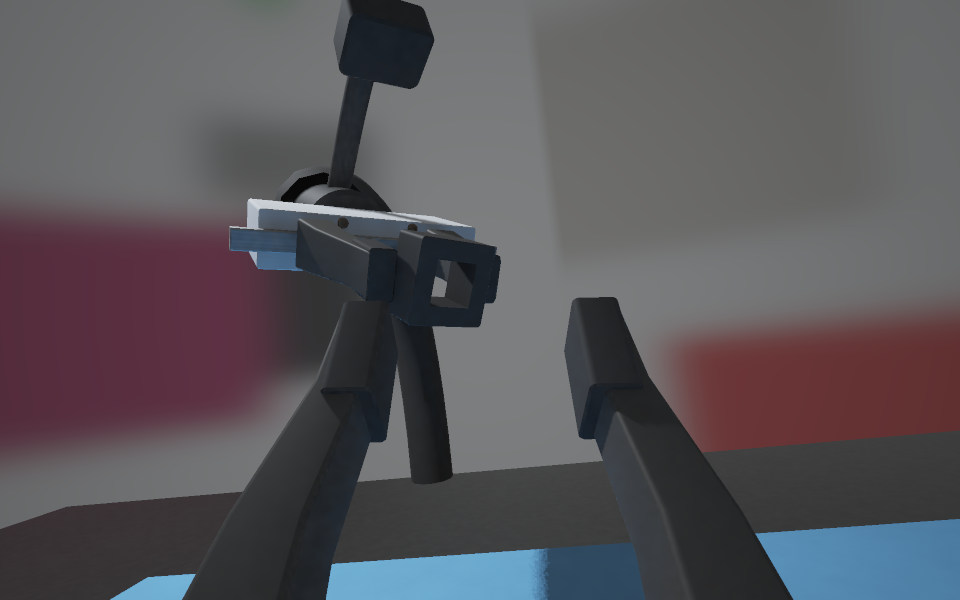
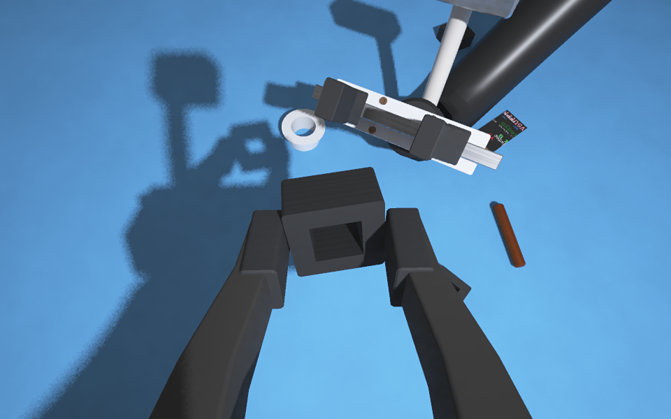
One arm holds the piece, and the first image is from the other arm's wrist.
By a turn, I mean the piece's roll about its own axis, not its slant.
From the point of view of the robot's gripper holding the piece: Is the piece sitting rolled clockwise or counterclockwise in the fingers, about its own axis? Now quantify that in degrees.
5 degrees counterclockwise

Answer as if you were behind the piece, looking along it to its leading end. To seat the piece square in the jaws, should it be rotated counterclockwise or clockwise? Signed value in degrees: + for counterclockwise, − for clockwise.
-5

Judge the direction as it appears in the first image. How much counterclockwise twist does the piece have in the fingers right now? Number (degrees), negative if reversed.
-5

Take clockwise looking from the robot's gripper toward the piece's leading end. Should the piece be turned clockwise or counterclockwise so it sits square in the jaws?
Clockwise
